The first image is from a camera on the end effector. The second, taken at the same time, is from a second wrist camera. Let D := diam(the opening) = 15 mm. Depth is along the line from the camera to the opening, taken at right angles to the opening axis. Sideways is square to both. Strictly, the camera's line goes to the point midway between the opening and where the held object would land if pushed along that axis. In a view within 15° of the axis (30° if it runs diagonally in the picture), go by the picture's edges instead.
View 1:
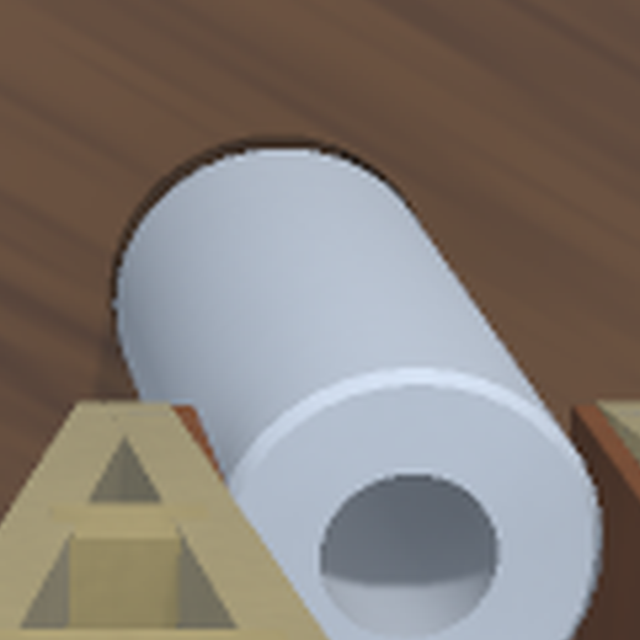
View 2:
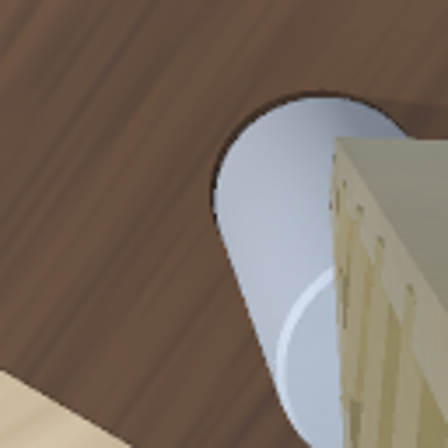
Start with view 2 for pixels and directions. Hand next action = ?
It's lined up and straight, so slide it straight in.

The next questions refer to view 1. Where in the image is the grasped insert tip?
(276, 301)

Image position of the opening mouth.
(270, 288)

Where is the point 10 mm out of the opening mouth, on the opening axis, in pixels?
(315, 378)

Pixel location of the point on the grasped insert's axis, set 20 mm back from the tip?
(380, 502)

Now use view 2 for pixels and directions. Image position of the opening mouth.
(315, 190)

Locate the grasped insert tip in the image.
(320, 197)

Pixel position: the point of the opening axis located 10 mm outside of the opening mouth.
(345, 251)

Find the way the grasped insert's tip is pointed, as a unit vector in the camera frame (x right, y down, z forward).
[0.00, -0.20, 0.98]

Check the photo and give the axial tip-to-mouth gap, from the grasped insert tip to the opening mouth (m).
0.0013 m

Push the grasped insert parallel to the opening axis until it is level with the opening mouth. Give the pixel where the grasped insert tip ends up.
(316, 190)

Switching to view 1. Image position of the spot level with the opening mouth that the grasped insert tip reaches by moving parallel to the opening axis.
(270, 290)

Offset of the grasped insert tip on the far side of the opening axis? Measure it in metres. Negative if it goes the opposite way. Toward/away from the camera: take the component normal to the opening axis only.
0.0001
